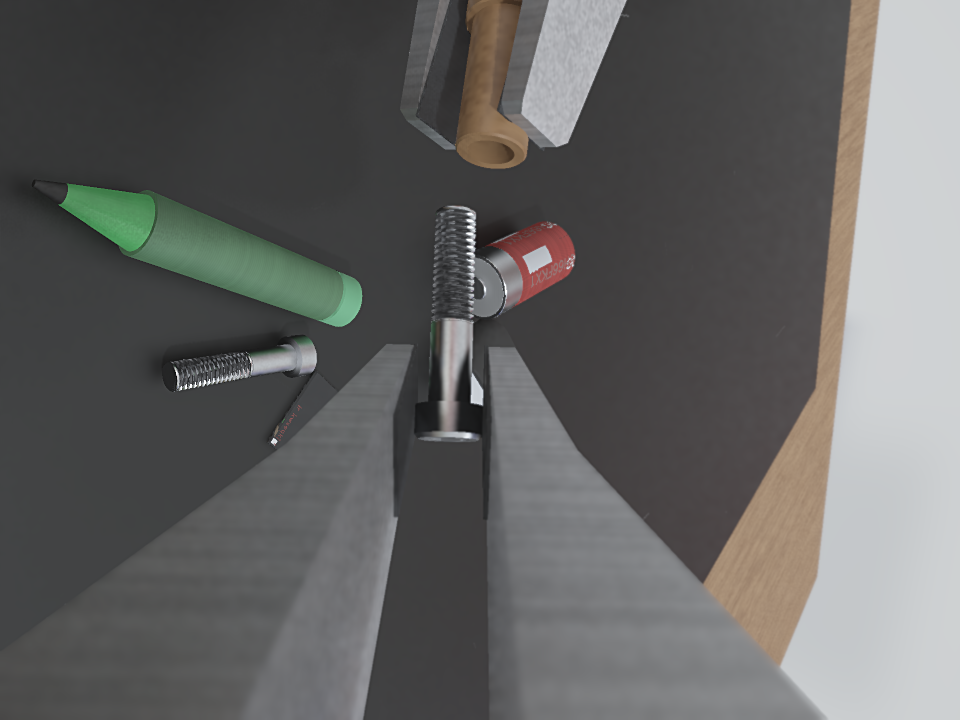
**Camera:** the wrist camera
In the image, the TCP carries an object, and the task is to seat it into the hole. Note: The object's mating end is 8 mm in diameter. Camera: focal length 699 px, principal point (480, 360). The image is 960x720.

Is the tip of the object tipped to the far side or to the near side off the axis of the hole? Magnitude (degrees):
Far side, 1°
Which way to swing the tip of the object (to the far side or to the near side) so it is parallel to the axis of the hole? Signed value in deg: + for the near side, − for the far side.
1
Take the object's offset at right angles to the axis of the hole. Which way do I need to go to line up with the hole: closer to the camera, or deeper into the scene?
Closer to the camera.
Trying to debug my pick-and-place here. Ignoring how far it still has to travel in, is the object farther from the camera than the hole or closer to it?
Farther
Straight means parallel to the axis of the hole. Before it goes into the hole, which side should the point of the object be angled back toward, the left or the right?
It should be angled back toward the right.
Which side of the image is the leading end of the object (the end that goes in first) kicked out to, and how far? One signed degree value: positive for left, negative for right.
6°
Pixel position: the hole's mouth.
(490, 152)
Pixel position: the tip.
(455, 213)
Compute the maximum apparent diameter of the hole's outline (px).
48 px
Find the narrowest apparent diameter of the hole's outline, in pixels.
23 px
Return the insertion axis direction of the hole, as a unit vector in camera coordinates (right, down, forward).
[0.13, -0.97, 0.19]
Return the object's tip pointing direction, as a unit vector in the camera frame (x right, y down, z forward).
[0.02, -0.98, 0.19]
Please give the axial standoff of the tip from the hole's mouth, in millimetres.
12 mm
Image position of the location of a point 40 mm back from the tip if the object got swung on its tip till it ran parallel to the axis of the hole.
(426, 421)
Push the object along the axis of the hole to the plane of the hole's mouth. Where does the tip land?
(464, 155)
